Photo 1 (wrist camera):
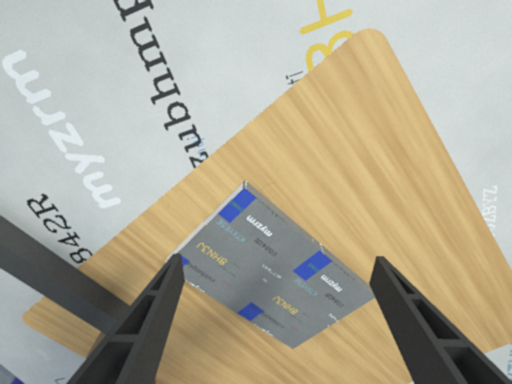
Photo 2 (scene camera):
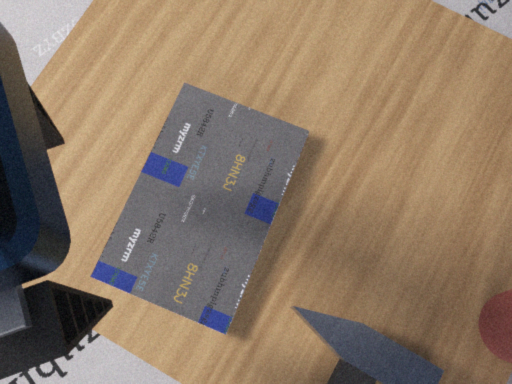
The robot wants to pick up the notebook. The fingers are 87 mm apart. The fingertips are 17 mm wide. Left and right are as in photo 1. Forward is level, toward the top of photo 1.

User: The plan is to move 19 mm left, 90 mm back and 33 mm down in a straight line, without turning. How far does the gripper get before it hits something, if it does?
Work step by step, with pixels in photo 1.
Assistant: Path of the gripper's tip: [277, 268] to [243, 332]
Height above the table: 71 mm to 37 mm
Nothing is in the way.
Answer: All the way
